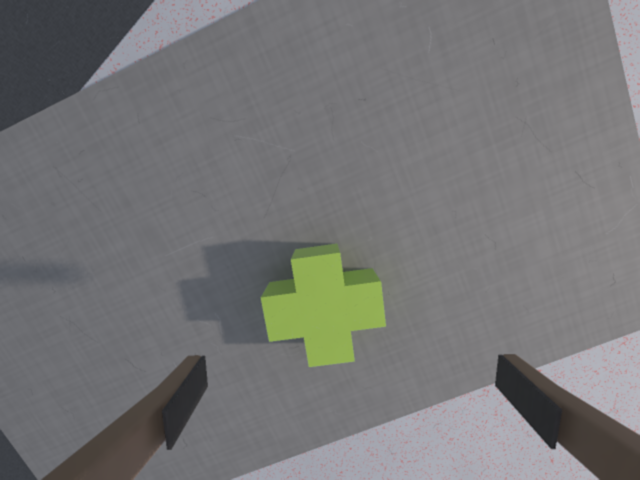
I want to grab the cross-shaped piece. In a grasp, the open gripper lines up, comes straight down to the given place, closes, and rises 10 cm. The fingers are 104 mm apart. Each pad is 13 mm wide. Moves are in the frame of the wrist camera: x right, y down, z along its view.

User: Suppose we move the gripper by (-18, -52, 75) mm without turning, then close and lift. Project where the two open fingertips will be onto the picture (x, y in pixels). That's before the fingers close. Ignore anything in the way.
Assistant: (226, 232) and (391, 231)

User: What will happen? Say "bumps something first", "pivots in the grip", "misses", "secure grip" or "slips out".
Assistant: misses

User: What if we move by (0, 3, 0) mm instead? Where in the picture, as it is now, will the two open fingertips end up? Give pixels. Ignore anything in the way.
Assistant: (207, 380) and (495, 379)
